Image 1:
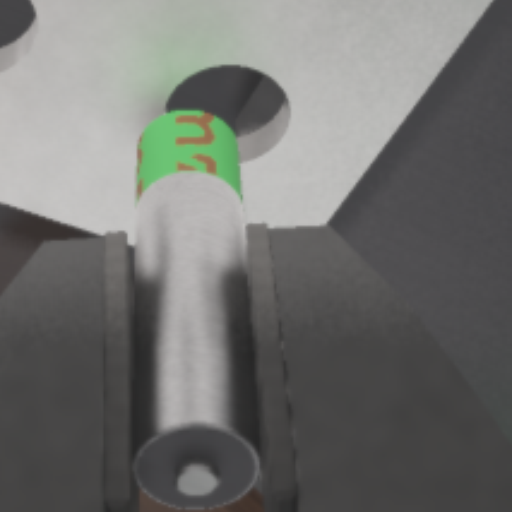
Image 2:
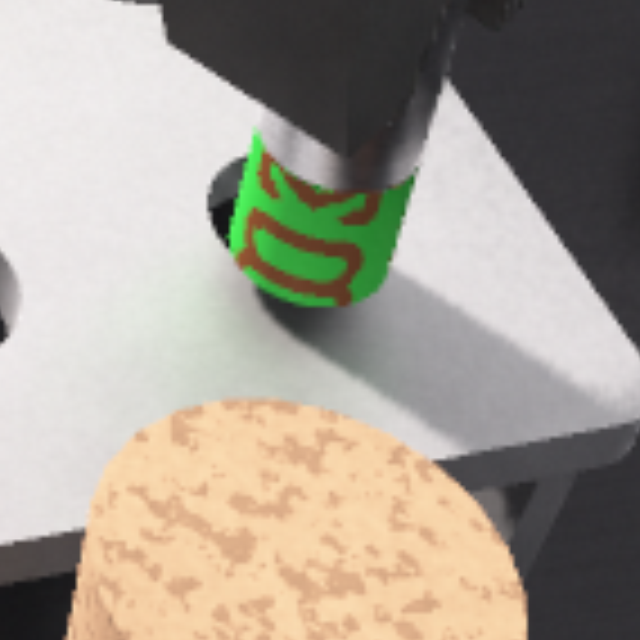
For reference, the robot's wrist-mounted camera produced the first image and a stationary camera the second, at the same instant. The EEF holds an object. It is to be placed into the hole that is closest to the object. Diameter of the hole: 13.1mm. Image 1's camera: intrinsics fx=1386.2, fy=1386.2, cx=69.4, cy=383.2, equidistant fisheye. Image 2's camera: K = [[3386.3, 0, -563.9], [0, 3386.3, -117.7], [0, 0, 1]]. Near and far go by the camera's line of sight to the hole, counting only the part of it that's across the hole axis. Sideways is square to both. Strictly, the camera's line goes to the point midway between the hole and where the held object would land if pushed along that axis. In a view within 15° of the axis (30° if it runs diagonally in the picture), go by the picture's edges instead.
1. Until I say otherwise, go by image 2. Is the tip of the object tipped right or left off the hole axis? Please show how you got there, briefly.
Tip at [307, 253]
10 mm back along its center line: [336, 145]
If it were straight, that would be at [348, 149]
The difference has a component of 11.8 px left
At about 16.09 px/mm, that's 11.8 / 16.09 = 0.7 mm
Its tail end leans asin(0.7 / 10) = 4° that way, so its tip points right
Answer: right
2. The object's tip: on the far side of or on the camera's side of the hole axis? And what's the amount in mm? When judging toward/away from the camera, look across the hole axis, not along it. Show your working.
Image 2: tip at [307, 253], hole at [303, 220]
Image 1: tip at [187, 149], hole at [227, 116]
Let g be the gap along the axis, d the offset away from image 2's camera, and s the offset to the right in image 2
s ≈ 1.0 mm
In image 2 it looks -2.0 mm out along the axis: 0.72 g + 0.69 d = -2.0
In image 1 it looks -4.5 mm across the axis (right is positive): 0.96 d + 0.27 s = -4.5
Solving: g = 2.0 mm, d = -5.0 mm
Answer: 5.0 mm to the camera's side
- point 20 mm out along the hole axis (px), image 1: [241, 248]
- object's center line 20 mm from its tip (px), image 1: [191, 275]
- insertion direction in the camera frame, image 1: [0.02, -0.75, 0.66]
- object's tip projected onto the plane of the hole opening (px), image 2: [299, 273]
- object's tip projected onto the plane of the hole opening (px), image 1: [186, 137]
